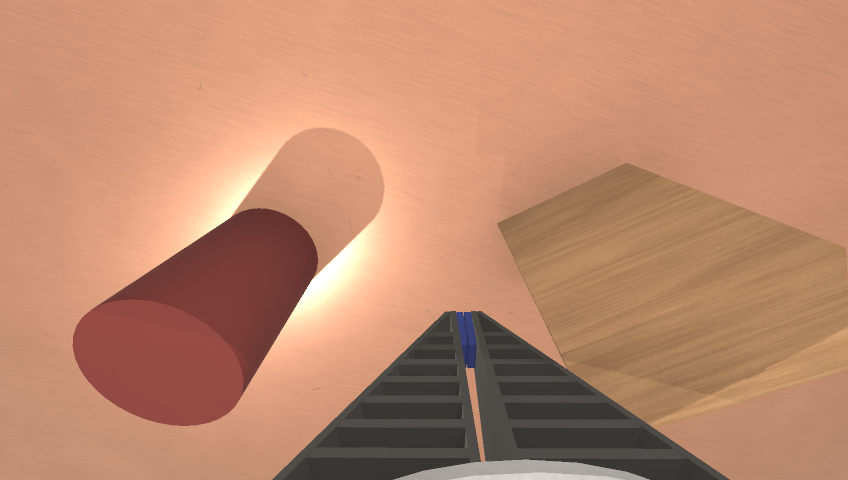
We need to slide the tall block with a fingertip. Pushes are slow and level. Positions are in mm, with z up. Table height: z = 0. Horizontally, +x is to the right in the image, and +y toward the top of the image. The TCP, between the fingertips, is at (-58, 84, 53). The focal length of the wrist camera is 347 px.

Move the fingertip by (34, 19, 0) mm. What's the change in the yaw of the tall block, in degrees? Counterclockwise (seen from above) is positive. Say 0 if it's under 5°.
-31

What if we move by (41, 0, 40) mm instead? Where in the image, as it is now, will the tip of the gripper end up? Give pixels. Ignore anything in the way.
(674, 443)

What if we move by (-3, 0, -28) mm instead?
(448, 279)

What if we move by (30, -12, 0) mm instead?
(553, 353)

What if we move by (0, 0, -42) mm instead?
(454, 261)

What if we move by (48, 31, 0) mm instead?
(639, 233)

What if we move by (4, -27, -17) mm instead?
(467, 350)
